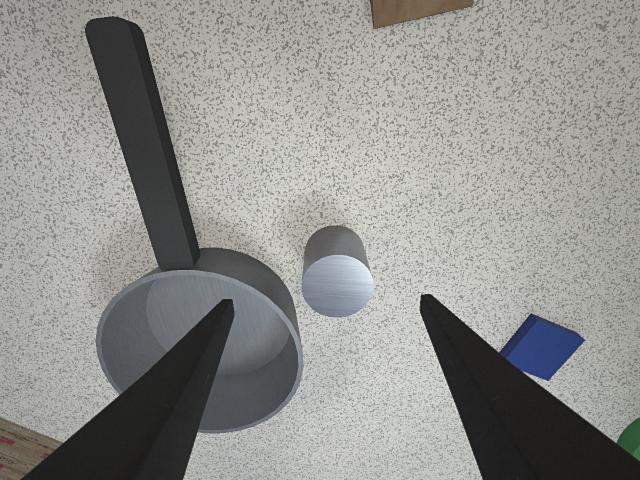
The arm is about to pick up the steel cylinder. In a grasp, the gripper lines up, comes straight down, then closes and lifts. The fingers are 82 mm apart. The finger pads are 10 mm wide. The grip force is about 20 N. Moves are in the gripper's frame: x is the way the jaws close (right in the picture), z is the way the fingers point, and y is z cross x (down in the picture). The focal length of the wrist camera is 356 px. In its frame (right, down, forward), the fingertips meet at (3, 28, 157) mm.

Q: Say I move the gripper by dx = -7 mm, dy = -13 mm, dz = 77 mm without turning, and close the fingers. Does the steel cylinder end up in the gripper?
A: No

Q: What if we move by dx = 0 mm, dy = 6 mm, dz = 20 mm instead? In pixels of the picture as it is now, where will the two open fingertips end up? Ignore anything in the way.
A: (243, 294) and (408, 290)

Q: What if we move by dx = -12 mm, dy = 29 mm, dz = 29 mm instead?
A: (229, 322) and (379, 318)

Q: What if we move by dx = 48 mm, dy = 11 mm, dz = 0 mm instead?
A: (342, 324) and (525, 320)

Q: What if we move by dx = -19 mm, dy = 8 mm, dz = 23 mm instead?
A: (209, 295) and (370, 291)
